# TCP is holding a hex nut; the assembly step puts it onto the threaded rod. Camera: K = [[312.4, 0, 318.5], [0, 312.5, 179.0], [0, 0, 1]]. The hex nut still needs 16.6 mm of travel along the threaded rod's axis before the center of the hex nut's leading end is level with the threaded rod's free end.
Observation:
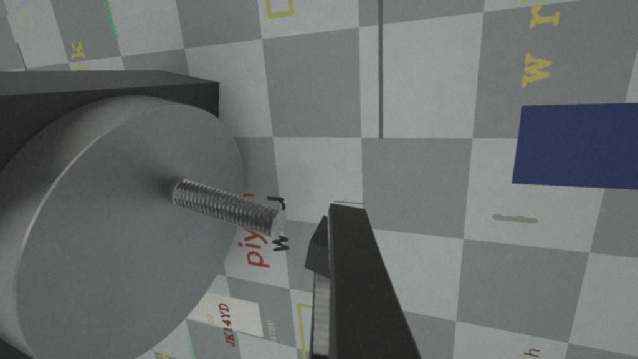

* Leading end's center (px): (317, 240)
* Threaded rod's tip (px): (280, 224)
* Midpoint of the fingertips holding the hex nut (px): (338, 239)
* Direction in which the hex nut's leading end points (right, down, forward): [-0.91, -0.32, 0.28]
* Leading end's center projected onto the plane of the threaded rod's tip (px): (277, 227)
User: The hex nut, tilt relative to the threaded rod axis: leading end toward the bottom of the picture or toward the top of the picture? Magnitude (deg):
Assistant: Up, 3.6°
